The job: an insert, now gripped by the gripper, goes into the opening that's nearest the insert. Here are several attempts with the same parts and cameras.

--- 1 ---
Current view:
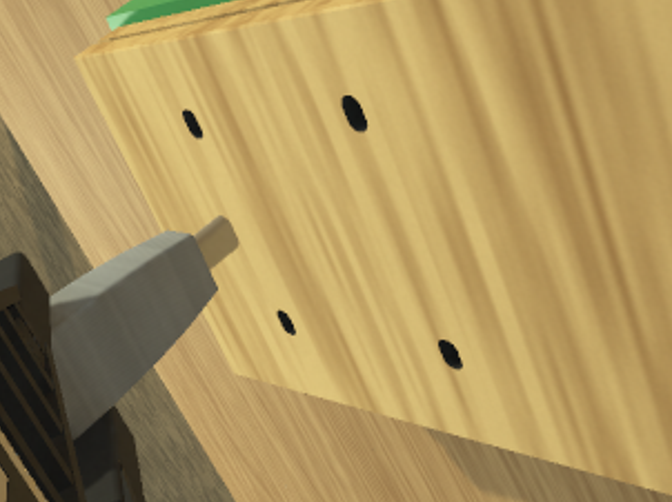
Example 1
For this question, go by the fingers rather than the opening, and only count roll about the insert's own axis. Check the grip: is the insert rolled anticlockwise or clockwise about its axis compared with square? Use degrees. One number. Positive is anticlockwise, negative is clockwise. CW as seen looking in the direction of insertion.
-6

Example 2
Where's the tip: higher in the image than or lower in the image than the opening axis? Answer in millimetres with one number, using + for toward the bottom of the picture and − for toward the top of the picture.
1.9

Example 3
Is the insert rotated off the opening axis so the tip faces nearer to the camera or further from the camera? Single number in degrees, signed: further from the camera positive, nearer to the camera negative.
0

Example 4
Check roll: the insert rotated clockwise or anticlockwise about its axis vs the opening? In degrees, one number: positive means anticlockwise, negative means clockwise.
-3
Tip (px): (228, 231)

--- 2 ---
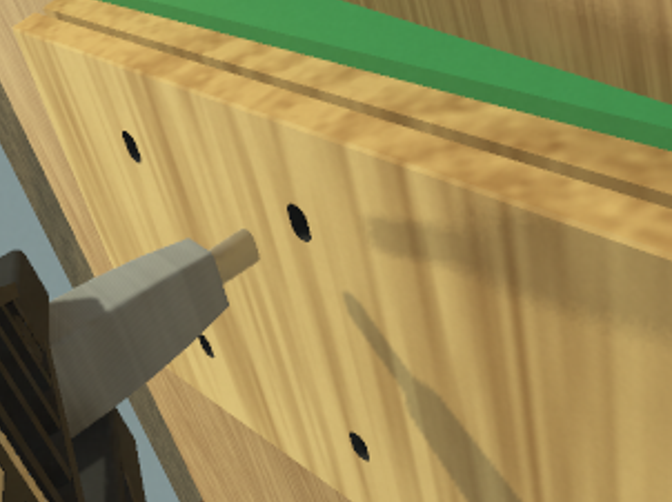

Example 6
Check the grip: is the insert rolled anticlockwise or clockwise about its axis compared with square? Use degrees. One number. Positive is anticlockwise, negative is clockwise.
-17

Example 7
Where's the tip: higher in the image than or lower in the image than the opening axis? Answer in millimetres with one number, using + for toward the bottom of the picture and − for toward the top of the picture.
-1.4

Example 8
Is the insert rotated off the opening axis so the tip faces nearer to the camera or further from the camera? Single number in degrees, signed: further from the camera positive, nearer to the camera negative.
-2

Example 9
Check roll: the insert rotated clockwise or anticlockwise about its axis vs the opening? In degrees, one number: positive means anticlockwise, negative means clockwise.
0
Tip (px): (250, 244)

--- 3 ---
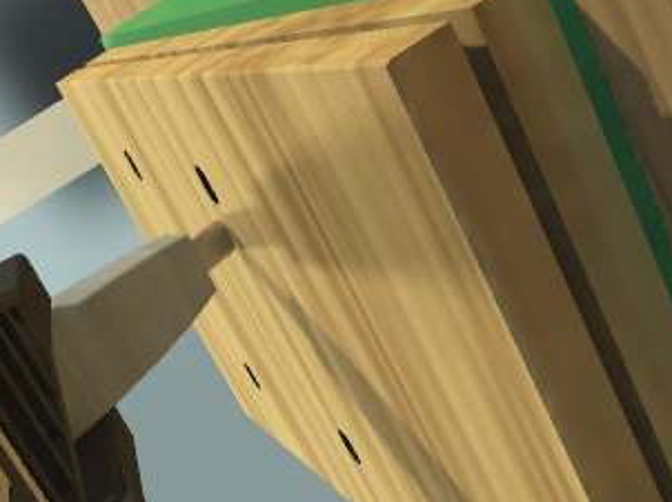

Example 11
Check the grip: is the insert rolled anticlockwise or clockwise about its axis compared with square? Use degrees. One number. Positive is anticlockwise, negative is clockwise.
0

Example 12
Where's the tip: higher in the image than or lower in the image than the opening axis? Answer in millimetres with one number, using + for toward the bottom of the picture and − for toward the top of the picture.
7.1

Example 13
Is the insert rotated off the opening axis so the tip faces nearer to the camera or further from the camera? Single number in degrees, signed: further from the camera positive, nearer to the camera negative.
20

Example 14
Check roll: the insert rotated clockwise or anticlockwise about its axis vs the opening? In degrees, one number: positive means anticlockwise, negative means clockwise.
-4
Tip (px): (223, 235)

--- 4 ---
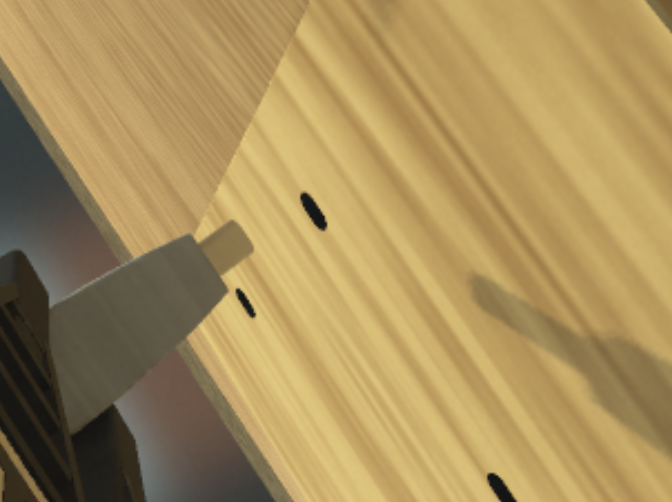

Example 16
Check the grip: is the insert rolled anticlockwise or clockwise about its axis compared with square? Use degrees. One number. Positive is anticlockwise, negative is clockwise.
17

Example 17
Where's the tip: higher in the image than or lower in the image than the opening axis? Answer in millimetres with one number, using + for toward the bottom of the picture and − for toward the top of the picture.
-1.5

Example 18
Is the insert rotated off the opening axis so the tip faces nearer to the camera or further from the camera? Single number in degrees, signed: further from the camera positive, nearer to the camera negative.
2

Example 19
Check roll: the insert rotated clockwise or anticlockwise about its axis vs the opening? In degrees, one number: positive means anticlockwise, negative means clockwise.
-16
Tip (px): (241, 236)

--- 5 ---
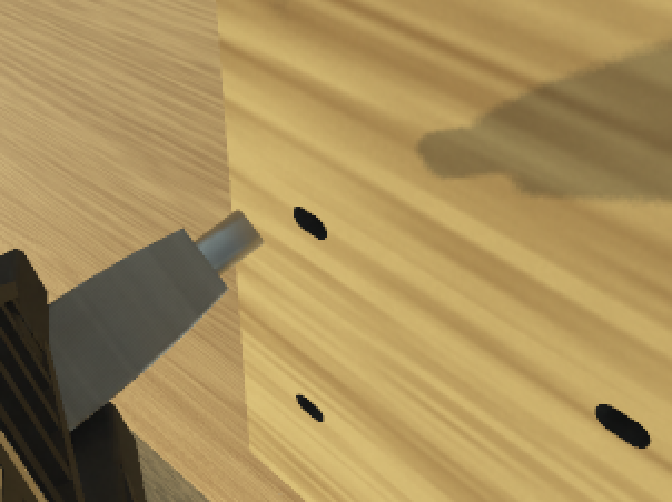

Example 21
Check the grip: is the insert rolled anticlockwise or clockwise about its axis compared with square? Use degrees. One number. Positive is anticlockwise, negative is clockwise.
25

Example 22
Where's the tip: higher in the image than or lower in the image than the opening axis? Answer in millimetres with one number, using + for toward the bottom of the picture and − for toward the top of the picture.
-3.8

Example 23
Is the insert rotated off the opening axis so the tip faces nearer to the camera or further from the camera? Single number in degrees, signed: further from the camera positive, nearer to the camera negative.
-21

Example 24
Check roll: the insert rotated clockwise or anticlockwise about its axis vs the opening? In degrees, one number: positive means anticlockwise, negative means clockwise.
-36
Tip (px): (251, 225)

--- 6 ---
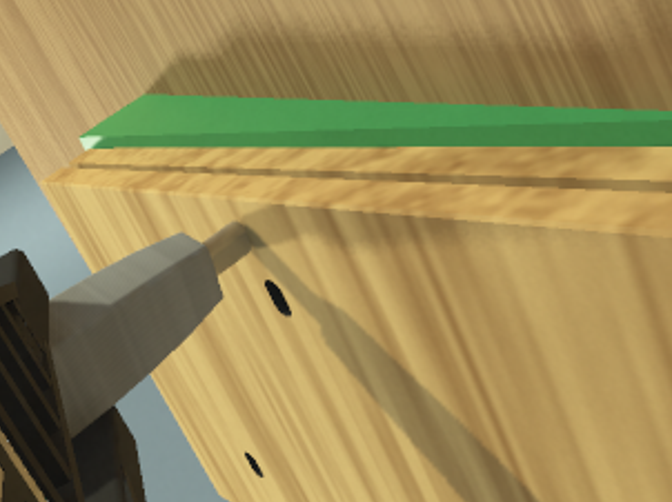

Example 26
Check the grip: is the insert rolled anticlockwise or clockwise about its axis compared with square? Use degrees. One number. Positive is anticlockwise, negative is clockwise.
-19

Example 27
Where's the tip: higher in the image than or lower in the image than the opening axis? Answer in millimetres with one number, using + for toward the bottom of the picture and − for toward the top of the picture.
-9.7

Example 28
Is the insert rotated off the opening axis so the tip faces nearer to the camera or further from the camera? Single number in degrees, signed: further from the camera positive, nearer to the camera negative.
0

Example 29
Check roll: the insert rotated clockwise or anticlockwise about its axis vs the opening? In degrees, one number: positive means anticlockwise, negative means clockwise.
-19
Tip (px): (241, 236)

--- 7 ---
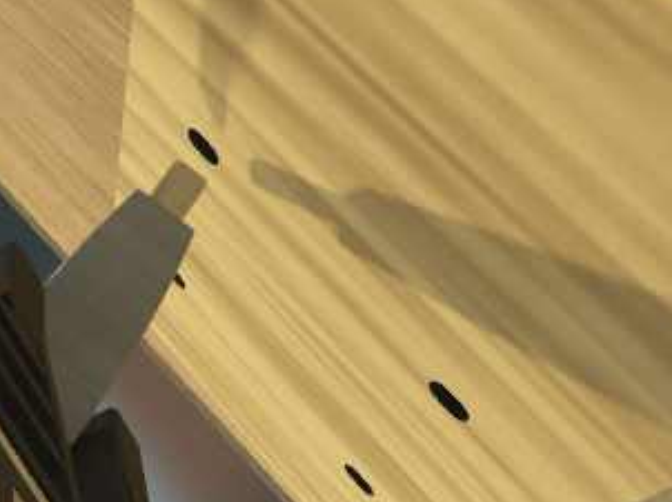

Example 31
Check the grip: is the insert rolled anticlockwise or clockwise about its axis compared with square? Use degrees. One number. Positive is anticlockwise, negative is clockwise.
20

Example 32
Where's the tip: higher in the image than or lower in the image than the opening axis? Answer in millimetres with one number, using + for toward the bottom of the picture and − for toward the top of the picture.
1.9

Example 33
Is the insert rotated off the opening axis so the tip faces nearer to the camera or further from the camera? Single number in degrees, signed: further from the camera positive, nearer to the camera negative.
-2

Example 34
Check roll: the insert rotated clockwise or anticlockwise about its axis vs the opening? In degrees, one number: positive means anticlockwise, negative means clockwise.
-19
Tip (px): (191, 172)

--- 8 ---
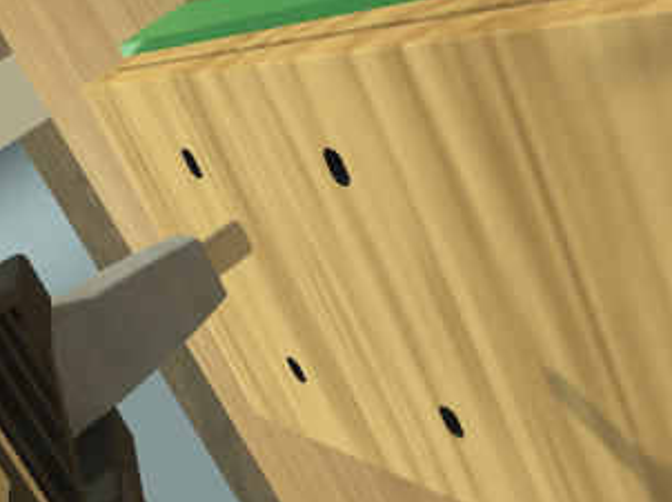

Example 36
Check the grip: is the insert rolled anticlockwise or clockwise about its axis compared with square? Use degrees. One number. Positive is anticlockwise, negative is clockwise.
0

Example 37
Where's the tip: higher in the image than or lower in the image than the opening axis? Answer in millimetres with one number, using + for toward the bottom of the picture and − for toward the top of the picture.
0.0

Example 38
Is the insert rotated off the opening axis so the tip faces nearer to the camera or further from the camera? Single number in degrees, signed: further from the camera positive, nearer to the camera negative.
0

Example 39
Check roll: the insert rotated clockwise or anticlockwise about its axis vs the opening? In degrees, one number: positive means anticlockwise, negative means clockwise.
0
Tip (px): (241, 236)
